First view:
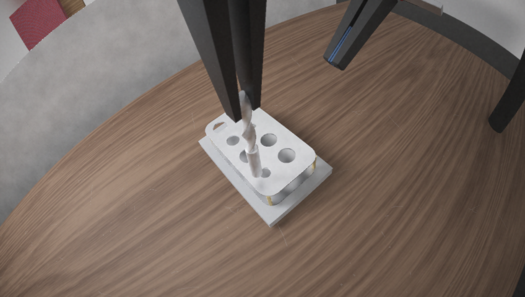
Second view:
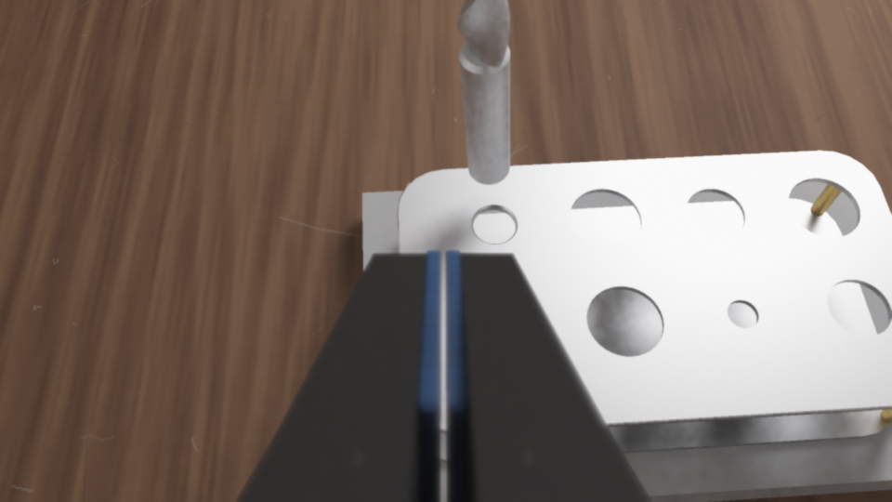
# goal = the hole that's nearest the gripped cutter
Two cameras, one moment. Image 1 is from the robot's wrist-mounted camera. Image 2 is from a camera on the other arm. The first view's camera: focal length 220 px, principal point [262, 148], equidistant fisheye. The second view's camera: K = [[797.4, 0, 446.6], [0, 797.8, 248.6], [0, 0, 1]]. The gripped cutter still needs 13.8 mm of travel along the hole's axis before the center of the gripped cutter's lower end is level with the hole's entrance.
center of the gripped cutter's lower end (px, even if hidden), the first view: [256, 173]
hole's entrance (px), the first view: [265, 172]
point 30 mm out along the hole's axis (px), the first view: [261, 158]
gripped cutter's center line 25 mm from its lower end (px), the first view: [254, 162]
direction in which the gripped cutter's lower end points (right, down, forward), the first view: [0.07, 0.55, 0.83]
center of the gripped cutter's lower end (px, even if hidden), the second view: [489, 169]
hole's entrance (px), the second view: [494, 224]
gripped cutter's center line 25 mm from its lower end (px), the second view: [487, 118]
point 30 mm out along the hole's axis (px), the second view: [501, 167]
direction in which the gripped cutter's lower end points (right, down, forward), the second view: [0.07, 0.46, 0.89]
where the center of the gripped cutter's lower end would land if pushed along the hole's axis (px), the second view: [486, 195]
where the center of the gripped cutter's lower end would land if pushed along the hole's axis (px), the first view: [258, 178]
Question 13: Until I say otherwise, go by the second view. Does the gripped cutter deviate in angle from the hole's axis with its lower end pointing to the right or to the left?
right
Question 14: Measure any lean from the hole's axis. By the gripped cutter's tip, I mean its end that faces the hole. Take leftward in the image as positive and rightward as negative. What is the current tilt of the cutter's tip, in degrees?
-4°
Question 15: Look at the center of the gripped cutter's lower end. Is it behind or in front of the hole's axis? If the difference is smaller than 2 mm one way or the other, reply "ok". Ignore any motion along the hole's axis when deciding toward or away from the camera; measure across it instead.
behind
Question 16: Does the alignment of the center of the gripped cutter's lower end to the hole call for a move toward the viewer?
yes
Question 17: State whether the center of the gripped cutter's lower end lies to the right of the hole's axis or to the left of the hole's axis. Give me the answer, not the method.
left
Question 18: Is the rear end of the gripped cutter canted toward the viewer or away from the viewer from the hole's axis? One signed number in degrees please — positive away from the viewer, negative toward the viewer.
-3
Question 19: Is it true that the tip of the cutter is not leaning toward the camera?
Yes
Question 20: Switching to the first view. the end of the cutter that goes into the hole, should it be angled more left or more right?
right
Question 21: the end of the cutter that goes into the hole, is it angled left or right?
left
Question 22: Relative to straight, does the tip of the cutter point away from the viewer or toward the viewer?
away
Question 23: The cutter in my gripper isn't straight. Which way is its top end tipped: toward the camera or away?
Toward the camera.
